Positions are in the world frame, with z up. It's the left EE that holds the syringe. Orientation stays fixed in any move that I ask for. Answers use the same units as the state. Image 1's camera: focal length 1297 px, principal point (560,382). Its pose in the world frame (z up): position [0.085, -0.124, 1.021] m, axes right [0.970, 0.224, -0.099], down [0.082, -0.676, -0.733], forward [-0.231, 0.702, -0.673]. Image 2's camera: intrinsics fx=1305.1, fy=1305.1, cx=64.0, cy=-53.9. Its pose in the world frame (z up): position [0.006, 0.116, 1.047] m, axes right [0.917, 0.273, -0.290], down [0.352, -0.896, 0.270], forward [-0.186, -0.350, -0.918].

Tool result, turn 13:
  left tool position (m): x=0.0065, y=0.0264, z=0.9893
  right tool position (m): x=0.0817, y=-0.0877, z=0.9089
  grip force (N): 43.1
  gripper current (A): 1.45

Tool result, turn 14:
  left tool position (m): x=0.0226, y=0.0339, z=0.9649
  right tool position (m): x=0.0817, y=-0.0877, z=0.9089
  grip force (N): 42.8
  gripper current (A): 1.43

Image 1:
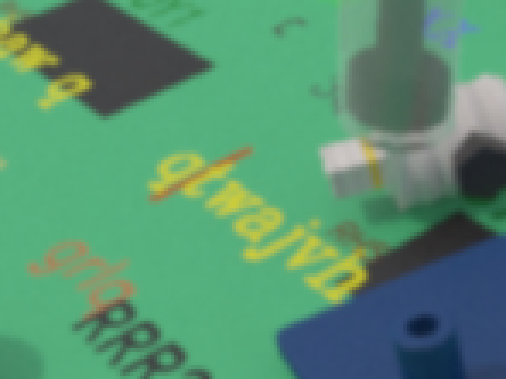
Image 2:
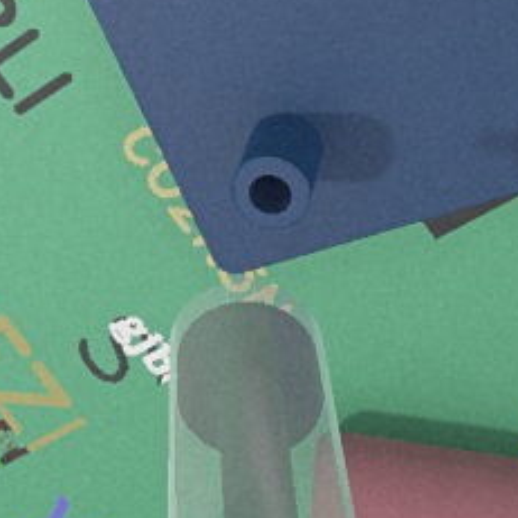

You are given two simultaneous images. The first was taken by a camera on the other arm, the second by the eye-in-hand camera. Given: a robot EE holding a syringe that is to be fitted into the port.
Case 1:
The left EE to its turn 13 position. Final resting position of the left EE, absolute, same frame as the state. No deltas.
x=0.0065, y=0.0264, z=0.9893
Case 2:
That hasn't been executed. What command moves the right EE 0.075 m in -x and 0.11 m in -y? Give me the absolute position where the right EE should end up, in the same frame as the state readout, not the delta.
x=0.0067, y=-0.1977, z=0.9089
